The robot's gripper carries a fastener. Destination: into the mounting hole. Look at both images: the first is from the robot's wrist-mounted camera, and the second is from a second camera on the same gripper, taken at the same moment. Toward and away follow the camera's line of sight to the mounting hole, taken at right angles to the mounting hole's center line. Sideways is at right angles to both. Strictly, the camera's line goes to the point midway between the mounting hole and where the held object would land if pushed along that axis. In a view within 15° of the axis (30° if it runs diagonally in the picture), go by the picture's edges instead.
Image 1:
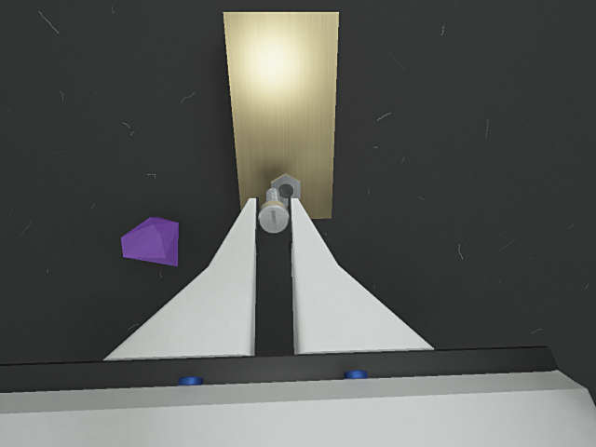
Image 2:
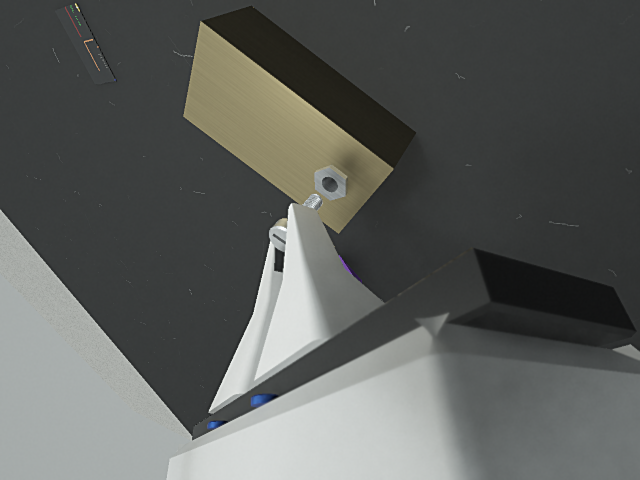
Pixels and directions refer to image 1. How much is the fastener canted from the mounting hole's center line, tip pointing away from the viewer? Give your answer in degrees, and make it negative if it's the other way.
0
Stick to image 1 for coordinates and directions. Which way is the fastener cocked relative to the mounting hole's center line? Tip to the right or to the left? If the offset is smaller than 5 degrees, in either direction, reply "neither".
neither
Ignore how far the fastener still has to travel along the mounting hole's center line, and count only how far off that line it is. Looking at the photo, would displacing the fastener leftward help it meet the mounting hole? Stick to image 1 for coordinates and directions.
No
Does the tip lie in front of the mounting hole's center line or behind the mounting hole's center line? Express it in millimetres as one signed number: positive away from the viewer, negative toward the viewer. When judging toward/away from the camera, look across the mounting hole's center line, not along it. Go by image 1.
-1
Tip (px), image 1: (272, 194)
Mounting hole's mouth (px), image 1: (285, 191)
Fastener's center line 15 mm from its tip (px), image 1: (273, 210)
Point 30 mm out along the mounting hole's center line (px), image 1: (289, 225)
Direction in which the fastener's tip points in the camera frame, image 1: [-0.09, -0.43, 0.90]
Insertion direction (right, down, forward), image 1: [-0.07, -0.43, 0.90]
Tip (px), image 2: (316, 200)
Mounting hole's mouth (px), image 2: (329, 184)
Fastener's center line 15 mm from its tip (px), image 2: (294, 226)
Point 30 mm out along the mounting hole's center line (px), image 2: (284, 240)
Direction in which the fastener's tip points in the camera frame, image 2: [0.43, -0.59, 0.68]
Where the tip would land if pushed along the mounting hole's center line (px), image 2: (322, 193)
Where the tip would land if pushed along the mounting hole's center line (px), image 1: (272, 190)
